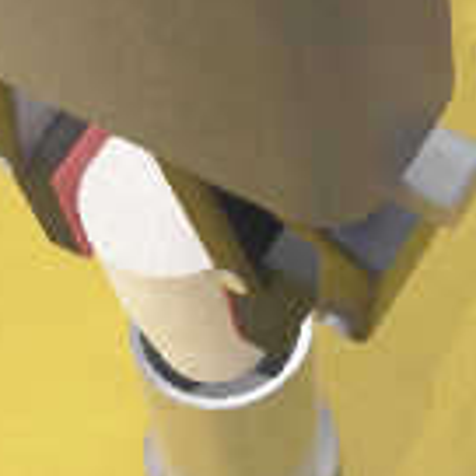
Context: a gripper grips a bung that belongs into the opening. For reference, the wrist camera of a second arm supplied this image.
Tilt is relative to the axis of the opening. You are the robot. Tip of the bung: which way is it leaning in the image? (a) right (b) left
a
